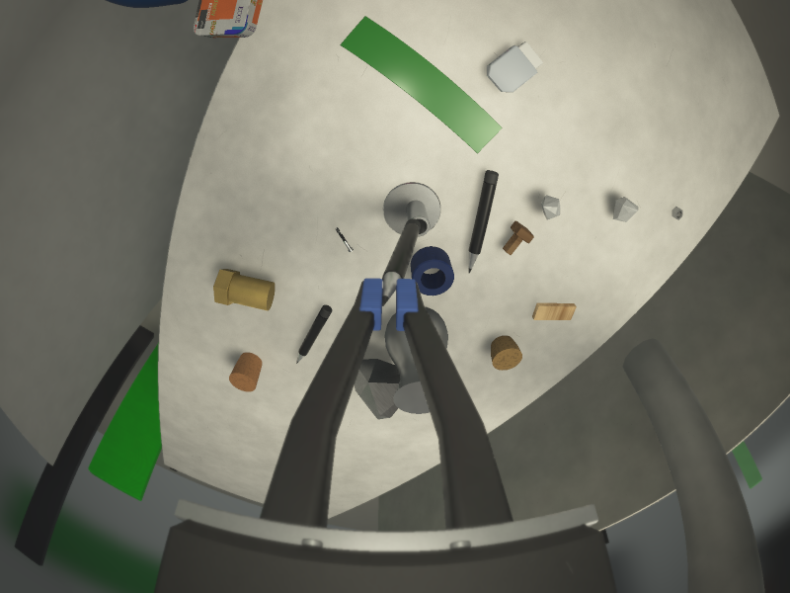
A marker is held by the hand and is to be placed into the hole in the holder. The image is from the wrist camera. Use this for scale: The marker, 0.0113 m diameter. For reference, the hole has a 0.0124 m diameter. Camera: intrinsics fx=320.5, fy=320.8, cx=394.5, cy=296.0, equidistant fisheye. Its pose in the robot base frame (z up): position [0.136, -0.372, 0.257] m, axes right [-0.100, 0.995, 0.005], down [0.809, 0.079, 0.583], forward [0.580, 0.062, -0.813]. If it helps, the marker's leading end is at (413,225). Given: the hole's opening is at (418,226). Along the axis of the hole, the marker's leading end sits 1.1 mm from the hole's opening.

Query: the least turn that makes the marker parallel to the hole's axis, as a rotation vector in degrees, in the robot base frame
[-12, -1, 0]

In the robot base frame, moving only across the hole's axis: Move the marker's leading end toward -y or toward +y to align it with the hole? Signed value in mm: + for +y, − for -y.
4.2

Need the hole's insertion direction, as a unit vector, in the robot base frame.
[0.00, 0.00, -1.00]

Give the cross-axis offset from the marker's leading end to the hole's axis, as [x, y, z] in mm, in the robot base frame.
[1.0, 4.2, 0.0]

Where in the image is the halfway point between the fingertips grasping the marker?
(389,288)

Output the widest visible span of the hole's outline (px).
17 px

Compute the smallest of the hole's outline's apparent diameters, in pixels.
15 px

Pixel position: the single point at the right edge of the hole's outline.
(427,225)

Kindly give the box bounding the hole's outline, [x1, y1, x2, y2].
[410, 218, 427, 234]

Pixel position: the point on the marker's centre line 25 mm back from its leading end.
(407,239)

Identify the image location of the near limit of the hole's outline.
(417,218)

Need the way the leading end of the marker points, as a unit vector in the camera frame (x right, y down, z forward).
[0.20, -0.57, 0.79]

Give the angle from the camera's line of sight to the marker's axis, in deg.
24°

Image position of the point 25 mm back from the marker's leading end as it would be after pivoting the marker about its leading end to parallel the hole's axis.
(415,240)

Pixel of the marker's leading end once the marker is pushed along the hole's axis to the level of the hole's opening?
(413,224)
